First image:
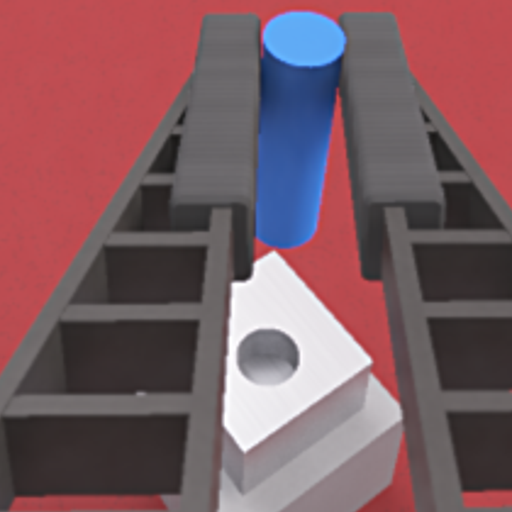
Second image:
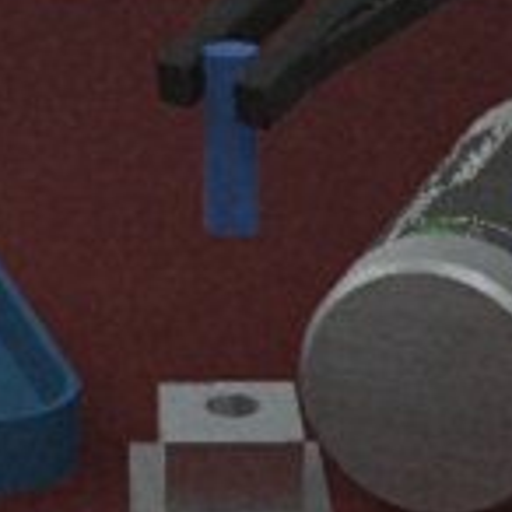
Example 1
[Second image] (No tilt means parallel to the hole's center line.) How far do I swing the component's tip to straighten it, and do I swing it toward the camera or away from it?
2°, away from the camera
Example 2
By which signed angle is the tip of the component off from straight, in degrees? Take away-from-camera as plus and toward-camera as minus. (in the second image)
-2°
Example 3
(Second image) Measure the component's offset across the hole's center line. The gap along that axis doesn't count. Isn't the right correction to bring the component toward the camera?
Yes
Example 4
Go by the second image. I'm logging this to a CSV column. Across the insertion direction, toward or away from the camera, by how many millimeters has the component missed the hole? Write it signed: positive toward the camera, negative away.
-0.9
